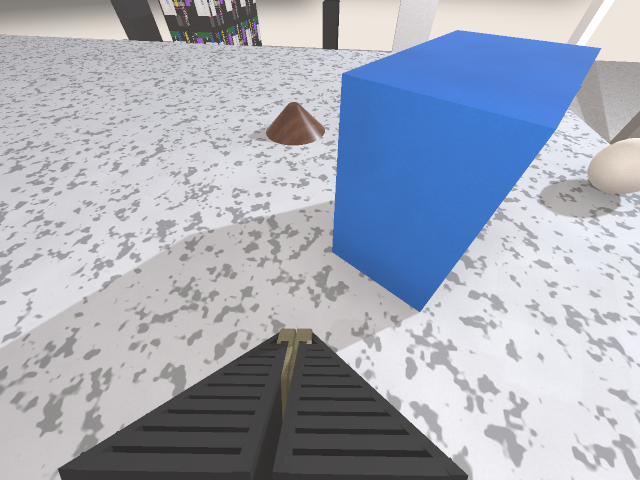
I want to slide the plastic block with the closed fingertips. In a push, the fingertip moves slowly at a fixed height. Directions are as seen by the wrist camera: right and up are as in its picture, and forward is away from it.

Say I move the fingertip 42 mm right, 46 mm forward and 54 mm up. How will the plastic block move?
It slides, and turns clockwise by about 10° (seen from above).

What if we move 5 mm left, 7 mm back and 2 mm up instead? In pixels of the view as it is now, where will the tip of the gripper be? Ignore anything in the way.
[282, 351]
